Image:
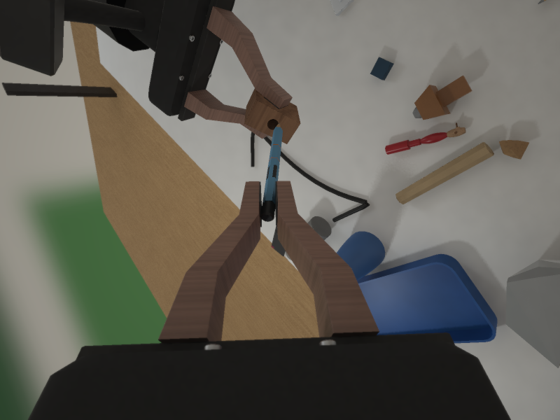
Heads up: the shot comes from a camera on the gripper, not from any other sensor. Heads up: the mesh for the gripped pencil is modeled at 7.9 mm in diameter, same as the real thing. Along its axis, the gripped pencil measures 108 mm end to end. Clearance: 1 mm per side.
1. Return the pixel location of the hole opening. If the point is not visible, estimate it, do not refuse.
(273, 124)

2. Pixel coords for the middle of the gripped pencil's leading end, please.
(279, 123)

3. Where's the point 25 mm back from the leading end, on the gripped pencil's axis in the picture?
(277, 139)

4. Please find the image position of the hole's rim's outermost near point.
(272, 119)

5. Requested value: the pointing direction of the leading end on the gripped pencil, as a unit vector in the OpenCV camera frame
[0.07, -0.72, 0.69]

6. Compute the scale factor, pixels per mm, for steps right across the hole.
1.2

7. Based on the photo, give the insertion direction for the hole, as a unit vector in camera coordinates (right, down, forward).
[-0.04, -0.71, 0.70]

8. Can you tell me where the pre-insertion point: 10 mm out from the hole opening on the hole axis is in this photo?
(273, 130)

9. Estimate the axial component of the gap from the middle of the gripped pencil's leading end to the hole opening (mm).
0

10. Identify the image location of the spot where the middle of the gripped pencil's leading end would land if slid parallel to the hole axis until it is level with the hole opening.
(279, 123)

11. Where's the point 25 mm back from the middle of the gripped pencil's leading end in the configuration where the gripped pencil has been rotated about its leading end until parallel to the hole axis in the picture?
(280, 138)

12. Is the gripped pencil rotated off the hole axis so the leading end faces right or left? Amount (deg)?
6 degrees right

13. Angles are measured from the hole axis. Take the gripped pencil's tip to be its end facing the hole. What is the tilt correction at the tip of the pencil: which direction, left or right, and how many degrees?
Left, 6°

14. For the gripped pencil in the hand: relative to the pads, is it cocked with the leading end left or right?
Right

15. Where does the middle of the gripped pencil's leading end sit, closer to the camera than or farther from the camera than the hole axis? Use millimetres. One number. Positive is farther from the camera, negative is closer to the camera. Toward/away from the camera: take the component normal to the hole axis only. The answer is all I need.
-1

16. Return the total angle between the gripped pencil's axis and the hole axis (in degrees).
6
